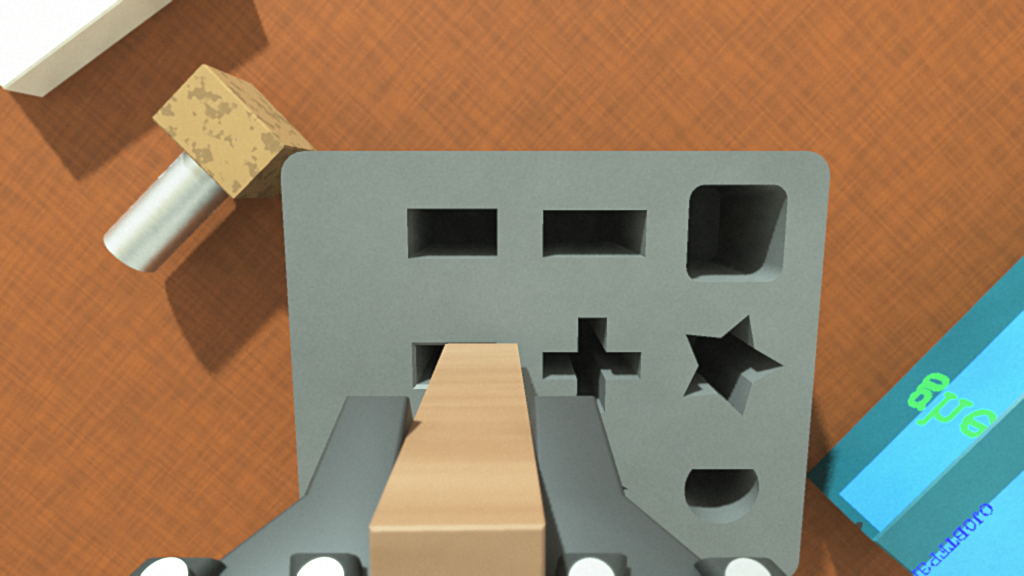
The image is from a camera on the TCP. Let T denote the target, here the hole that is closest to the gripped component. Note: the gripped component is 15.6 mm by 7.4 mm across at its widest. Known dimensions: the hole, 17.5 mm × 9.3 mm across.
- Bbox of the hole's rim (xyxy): [415, 345, 493, 385]
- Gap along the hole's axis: 3.6 mm
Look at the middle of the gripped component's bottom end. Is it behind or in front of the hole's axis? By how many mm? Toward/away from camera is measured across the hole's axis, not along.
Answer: 3.9 mm in front
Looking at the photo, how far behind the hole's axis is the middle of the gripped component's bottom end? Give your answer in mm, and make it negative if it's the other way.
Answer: -3.9
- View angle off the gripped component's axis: 13°
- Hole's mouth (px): (454, 365)
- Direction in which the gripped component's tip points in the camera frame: [-0.02, -0.11, 0.99]
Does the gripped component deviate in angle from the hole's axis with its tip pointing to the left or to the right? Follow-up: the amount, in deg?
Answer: 1° left
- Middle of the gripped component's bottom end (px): (481, 359)
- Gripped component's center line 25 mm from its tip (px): (477, 392)
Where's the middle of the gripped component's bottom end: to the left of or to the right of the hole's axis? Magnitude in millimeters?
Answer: 5.5 mm right
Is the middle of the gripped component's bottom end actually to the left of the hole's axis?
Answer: No
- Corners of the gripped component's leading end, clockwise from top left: (445, 343), (517, 343), (517, 376), (446, 376)
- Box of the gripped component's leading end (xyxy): [445, 343, 517, 376]
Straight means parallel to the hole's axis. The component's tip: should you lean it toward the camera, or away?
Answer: toward
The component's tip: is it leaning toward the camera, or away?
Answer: away
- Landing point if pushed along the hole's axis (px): (482, 355)
